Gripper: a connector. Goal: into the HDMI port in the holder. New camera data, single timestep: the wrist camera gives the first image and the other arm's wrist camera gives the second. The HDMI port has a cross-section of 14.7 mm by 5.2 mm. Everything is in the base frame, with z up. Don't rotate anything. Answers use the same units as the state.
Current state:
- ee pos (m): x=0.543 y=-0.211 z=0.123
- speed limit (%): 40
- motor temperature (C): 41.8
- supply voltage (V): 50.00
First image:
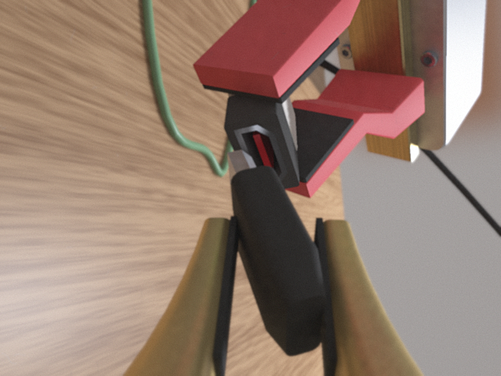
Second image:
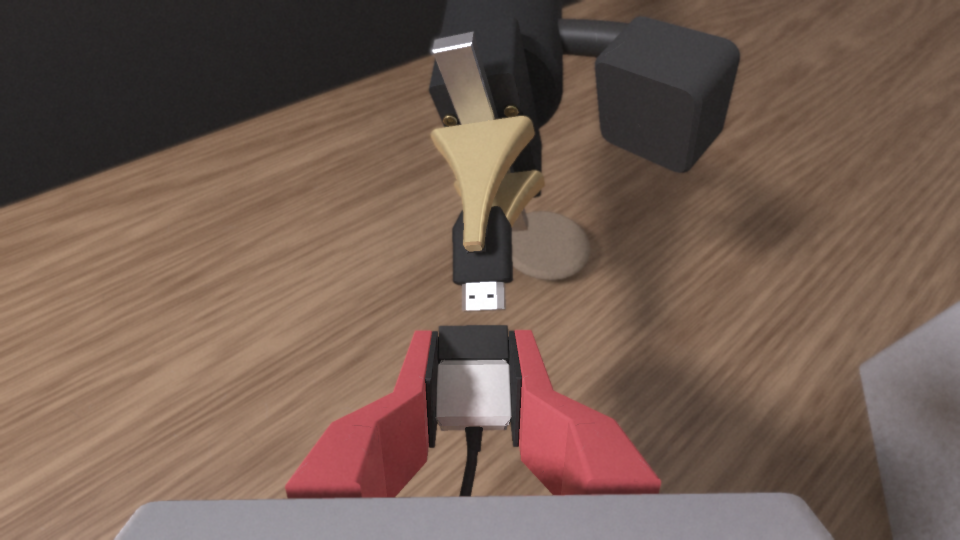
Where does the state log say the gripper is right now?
x=0.543 y=-0.211 z=0.123
